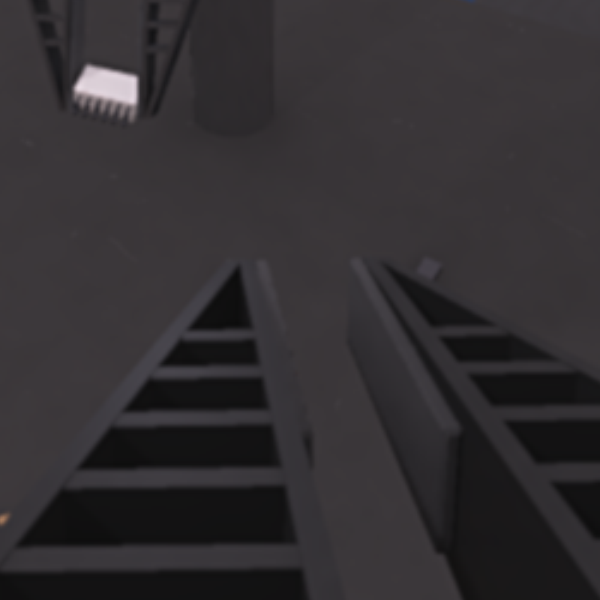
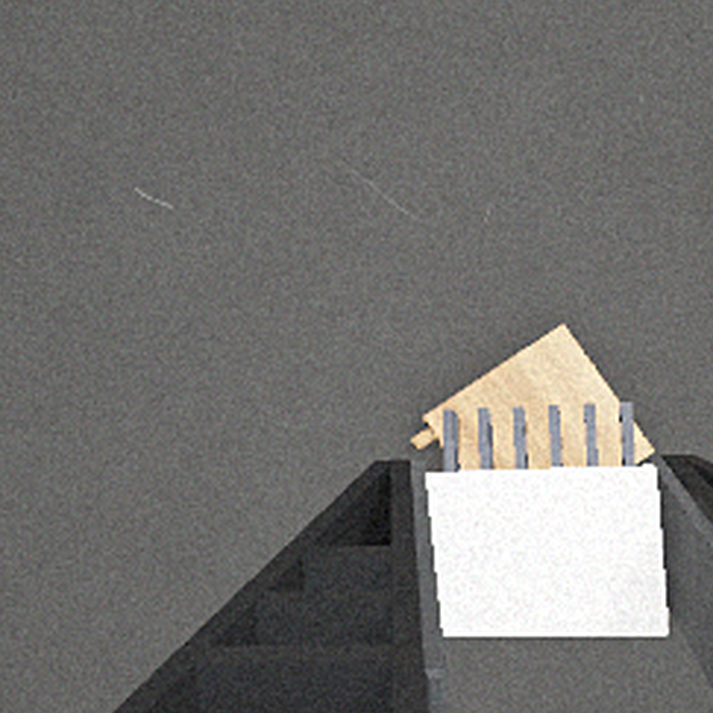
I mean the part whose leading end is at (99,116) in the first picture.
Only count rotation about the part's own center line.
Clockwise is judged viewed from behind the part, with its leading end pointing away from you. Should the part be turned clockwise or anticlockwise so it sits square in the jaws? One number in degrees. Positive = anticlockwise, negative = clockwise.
-10

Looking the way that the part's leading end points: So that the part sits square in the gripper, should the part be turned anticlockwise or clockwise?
clockwise

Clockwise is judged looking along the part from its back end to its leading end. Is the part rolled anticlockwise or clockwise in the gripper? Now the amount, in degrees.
anticlockwise, 10 degrees

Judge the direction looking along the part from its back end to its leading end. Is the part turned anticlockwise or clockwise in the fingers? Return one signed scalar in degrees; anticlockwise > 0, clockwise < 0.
+10
